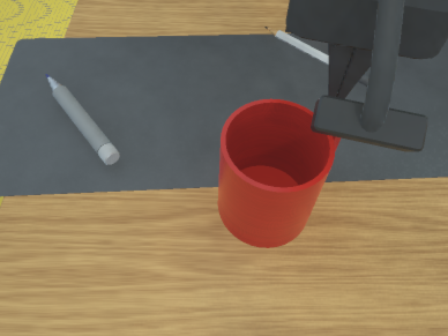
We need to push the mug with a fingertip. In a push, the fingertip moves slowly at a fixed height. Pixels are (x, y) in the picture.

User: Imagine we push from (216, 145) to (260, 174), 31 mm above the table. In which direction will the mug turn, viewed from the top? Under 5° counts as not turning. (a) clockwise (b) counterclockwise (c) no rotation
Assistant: c
